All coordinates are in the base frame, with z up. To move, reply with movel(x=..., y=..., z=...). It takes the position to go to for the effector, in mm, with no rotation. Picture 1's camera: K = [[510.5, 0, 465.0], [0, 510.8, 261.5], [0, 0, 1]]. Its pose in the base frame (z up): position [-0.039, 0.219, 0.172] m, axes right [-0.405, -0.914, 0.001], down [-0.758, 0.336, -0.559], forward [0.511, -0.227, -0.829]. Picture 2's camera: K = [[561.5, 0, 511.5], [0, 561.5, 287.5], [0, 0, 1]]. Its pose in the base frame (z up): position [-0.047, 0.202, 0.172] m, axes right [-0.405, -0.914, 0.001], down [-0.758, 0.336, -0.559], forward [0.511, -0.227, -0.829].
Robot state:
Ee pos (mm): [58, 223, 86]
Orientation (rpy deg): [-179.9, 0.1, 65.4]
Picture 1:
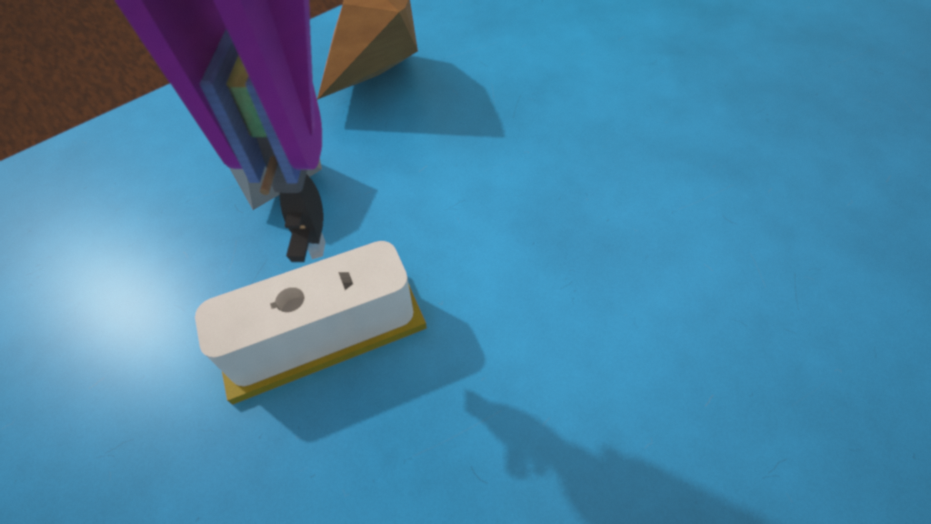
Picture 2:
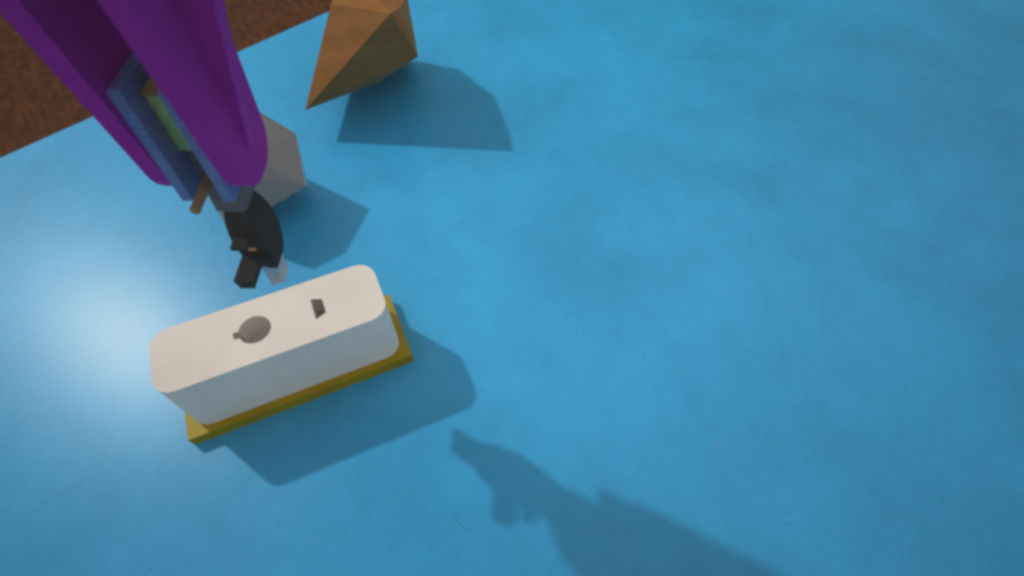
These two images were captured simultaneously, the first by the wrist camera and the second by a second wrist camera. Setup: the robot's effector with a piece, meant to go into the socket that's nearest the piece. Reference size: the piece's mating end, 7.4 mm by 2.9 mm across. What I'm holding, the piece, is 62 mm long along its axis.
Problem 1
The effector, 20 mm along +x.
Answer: movel(x=78, y=223, z=86)
